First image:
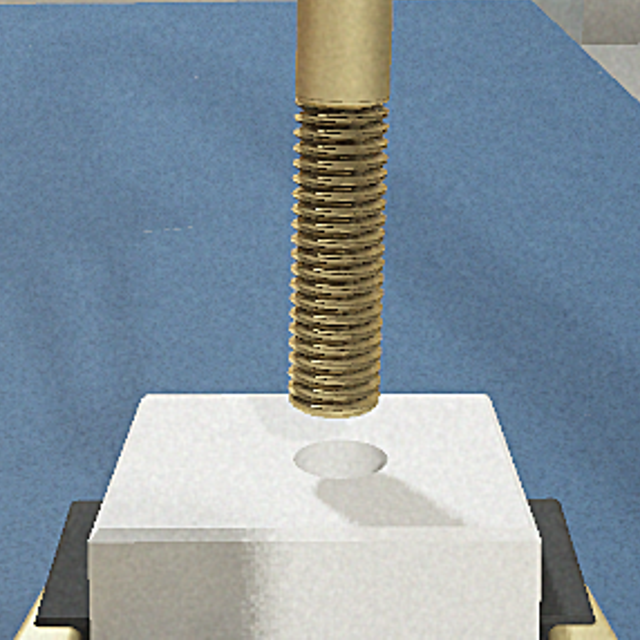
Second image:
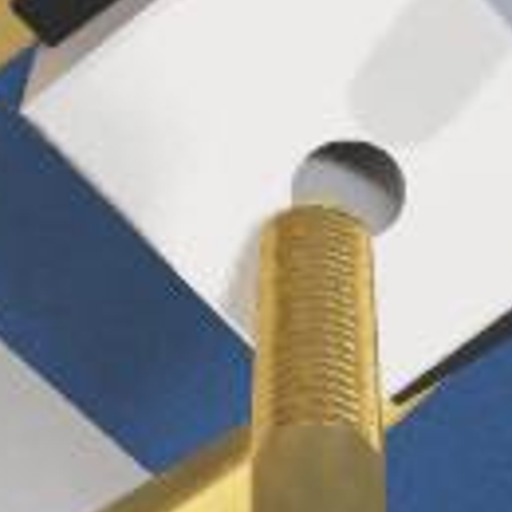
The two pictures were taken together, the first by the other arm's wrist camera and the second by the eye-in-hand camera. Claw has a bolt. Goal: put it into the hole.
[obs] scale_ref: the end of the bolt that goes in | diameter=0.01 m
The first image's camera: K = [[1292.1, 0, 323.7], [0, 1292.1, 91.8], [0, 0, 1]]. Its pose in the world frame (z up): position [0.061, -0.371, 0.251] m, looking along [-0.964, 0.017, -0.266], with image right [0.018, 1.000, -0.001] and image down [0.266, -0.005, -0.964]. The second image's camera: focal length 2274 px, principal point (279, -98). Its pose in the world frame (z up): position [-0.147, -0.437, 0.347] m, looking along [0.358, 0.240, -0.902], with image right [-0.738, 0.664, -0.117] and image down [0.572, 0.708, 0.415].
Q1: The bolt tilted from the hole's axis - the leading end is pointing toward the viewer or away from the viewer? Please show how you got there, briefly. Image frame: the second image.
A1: Leading end at (315, 248)
30 mm back along its center line: (317, 454)
If it were straight, that would be at (317, 441)
The difference has a component of 13.2 px away from the viewer
At about 11.77 px/mm, that's 13.2 / 11.77 = 1.1 mm
Its tail end leans asin(1.1 / 30) = 2° that way, so its leading end points toward the viewer
So: Toward
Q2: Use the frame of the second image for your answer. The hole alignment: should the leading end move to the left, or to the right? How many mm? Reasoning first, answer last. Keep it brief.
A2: Leading end at (315, 248), hole at (348, 192)
Gap along the axis ≈ 7.7 mm
Pushed straight in, it lands at (315, 207)
Its miss has a component of 33.7 px to the left
Scale that way ≈ 11.25 px/mm
Offset = 33.7 / 11.25 = 3.0 mm
So: Right, 3.0 mm
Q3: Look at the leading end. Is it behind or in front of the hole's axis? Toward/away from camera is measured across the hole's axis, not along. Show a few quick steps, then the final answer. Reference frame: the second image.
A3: The second image: leading end at (315, 248), hole at (348, 192)
The first image: leading end at (333, 401), hole at (340, 458)
Let g be the gap along the axis, d the offset away from the second image's camera, and s the offset to the right in the second image
s ≈ -3.0 mm
In the second image it looks 4.7 mm out along the axis: 0.45 g + 0.89 d + 0.01 s = 4.7
In the first image it looks 5.8 mm out along the axis: 0.92 g - 0.24 d + 0.31 s = 5.8
Solving: g = 7.7 mm, d = 1.4 mm
So: Behind
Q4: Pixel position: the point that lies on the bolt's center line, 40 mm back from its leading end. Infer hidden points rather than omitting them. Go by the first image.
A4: (344, 25)
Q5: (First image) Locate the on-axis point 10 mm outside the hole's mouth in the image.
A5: (340, 370)
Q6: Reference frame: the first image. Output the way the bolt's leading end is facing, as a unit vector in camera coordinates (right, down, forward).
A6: [-0.03, 0.99, 0.15]
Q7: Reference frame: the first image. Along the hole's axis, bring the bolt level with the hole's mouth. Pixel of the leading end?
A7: (333, 470)
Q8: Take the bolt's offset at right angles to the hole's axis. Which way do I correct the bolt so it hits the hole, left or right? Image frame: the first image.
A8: right
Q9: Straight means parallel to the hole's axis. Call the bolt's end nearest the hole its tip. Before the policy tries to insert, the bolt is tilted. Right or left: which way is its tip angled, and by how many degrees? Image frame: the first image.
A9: Left, 2 degrees
